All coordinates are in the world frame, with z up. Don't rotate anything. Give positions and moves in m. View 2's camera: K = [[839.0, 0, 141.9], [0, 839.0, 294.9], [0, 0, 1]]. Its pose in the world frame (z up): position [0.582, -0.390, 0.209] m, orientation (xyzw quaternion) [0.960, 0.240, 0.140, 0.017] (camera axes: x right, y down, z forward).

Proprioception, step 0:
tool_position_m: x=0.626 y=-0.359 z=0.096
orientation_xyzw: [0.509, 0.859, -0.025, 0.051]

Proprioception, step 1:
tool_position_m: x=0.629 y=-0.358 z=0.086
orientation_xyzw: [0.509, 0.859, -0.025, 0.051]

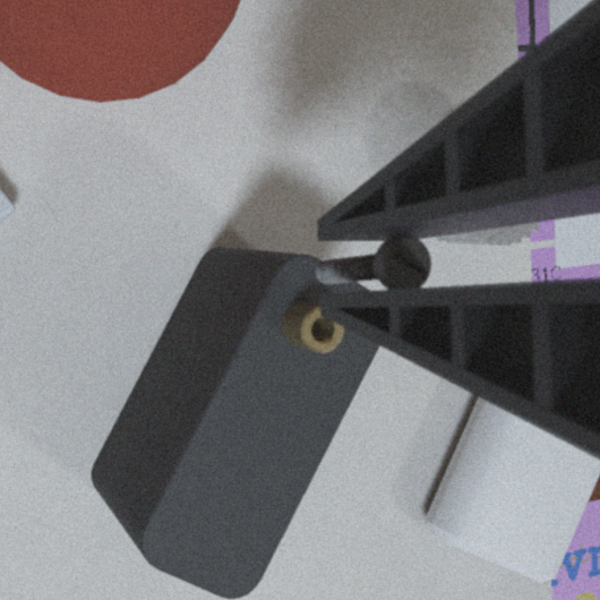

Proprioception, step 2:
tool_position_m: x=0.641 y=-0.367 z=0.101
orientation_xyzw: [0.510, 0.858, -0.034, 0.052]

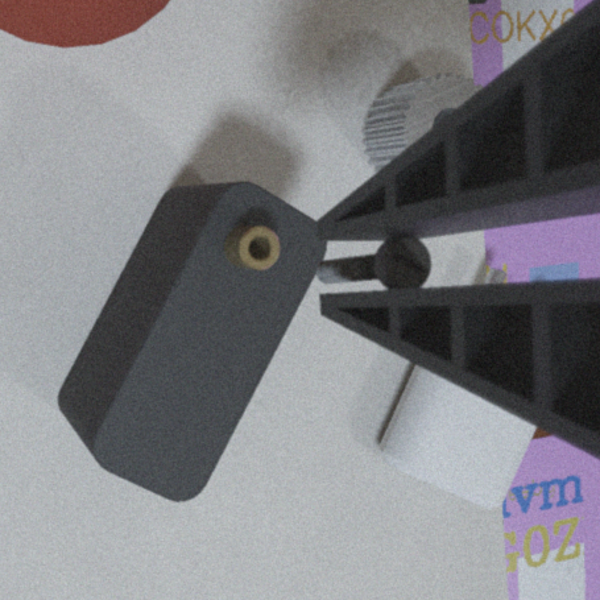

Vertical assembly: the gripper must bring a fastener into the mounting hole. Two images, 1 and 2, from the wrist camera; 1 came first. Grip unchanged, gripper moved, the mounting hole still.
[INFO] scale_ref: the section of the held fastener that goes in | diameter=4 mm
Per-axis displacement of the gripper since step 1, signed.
x=0.012 y=-0.009 z=0.015
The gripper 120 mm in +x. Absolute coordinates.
x=0.761 y=-0.367 z=0.101
